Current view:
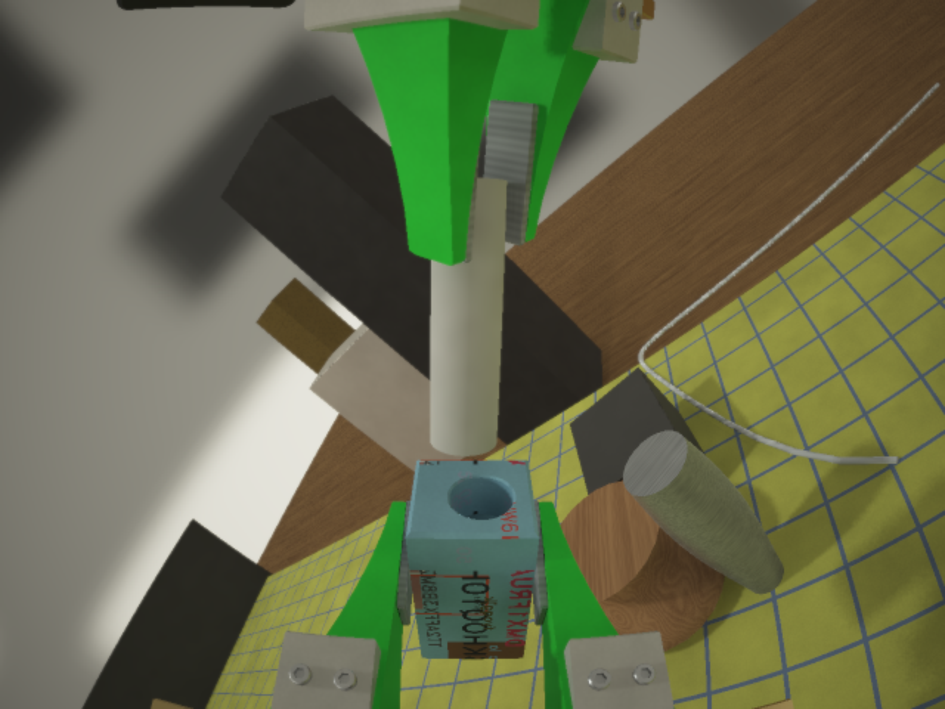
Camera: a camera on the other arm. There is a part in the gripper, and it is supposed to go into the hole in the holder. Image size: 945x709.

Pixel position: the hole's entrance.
(481, 496)
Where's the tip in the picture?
(463, 441)
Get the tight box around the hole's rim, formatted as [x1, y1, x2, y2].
[449, 476, 513, 518]
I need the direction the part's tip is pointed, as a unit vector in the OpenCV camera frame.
[-0.03, 0.96, 0.27]
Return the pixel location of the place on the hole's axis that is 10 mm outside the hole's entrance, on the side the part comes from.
(482, 460)
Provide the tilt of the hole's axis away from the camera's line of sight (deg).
48
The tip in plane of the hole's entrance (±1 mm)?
no
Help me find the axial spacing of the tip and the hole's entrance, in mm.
13
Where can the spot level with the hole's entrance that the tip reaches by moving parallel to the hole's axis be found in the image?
(464, 486)
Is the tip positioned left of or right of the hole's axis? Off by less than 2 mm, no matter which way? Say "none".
left
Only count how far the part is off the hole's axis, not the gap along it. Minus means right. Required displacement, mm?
-4 mm
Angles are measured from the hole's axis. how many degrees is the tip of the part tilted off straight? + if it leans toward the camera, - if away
+10°
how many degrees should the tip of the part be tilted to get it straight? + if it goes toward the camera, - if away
-10°
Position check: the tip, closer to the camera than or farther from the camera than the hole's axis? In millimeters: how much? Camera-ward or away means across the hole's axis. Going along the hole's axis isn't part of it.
3 mm farther
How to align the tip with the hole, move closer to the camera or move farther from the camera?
closer
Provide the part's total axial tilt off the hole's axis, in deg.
10
